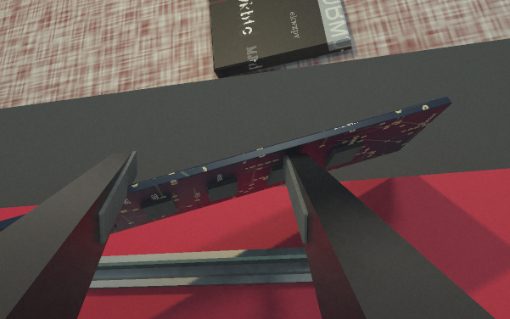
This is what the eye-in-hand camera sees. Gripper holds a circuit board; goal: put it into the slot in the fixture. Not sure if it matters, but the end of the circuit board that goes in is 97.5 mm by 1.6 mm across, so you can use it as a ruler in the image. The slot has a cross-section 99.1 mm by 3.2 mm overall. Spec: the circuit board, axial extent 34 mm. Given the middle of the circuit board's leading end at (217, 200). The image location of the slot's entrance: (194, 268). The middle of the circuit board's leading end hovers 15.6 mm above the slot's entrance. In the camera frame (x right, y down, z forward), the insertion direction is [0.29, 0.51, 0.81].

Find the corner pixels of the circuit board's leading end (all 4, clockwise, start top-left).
(30, 250), (387, 147), (389, 153), (30, 257)
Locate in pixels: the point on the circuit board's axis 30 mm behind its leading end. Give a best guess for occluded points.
(214, 171)
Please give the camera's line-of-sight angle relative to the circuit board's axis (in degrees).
10.5°
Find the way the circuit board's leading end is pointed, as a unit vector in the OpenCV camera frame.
[0.00, 0.43, 0.90]
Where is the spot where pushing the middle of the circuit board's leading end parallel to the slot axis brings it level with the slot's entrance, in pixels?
(234, 216)
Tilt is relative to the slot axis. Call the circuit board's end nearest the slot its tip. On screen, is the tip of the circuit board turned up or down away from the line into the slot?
up
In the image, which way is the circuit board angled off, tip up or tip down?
Tip up
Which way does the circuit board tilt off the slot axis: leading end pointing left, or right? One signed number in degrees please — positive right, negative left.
-16.6
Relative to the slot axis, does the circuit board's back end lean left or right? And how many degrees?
right, 16.6°
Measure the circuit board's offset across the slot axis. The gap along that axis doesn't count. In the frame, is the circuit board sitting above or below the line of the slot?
Above
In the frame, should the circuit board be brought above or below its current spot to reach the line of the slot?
Below
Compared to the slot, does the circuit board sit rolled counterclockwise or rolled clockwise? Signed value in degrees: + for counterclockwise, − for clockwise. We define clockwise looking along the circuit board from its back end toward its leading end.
+15.9
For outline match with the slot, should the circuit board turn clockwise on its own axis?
yes
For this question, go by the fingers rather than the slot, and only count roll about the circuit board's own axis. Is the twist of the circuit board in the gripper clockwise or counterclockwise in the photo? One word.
counterclockwise
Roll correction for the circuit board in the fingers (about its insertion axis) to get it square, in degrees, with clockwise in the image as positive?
15.9°
